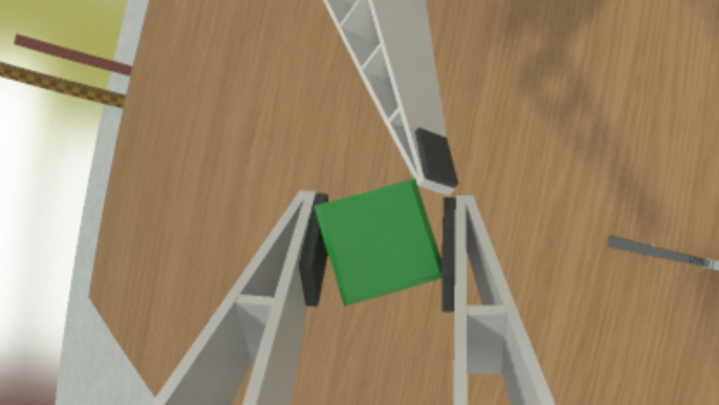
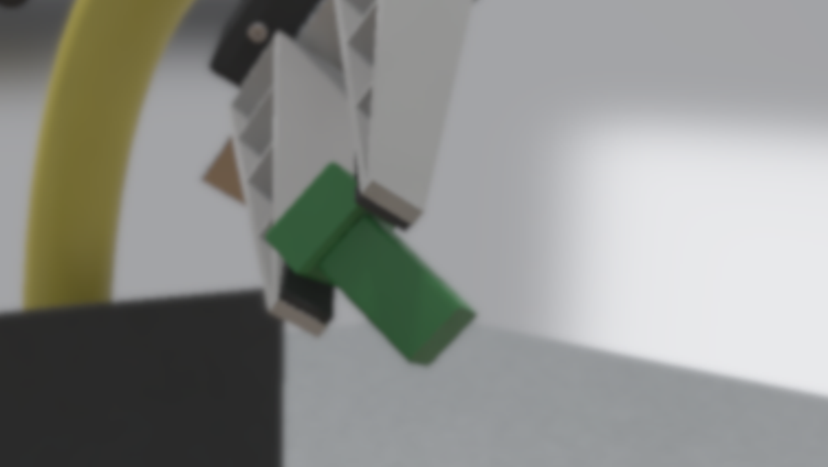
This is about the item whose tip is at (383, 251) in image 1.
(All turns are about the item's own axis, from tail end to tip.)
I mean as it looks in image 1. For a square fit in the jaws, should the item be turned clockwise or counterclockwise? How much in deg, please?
Clockwise, 18°
